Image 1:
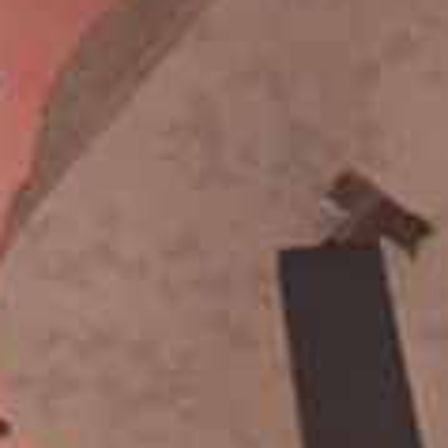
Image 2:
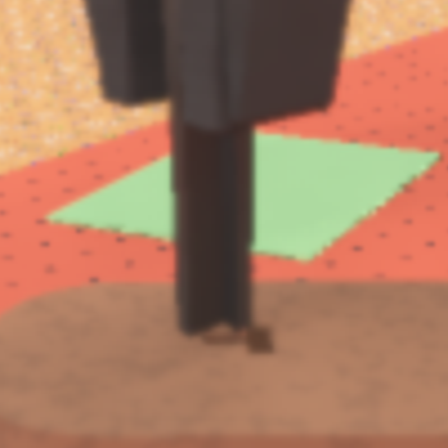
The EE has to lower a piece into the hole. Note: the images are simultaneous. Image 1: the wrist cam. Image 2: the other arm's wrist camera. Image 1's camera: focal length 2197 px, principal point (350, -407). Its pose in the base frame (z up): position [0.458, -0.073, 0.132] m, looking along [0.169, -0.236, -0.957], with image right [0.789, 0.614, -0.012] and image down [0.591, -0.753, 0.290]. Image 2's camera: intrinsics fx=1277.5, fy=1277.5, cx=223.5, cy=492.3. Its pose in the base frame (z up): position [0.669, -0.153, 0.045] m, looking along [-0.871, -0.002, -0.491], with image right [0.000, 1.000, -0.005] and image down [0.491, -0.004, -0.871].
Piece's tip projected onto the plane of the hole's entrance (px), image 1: (328, 269)
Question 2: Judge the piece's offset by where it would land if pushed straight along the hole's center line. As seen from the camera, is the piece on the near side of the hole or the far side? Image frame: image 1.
far
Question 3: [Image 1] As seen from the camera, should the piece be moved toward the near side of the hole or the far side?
near
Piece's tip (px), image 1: (327, 285)
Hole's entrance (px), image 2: (238, 338)
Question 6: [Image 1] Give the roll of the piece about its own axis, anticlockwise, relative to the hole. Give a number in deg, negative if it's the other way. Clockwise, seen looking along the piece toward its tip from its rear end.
37
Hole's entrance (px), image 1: (357, 237)
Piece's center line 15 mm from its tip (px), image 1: (352, 427)
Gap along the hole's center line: 2 mm
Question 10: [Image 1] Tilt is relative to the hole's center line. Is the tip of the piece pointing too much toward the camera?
Yes
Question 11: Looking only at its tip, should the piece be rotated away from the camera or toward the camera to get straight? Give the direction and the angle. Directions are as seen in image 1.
Away from the camera, 7°
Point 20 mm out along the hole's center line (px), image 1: (354, 400)
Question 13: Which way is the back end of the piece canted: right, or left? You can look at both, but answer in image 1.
It's canted right.
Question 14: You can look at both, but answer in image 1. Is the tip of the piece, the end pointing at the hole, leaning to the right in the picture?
No
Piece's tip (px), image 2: (209, 323)
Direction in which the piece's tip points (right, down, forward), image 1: [-0.13, -0.40, 0.91]
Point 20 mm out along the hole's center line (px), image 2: (238, 183)
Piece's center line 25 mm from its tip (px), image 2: (205, 136)
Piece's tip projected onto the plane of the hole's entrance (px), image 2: (209, 338)
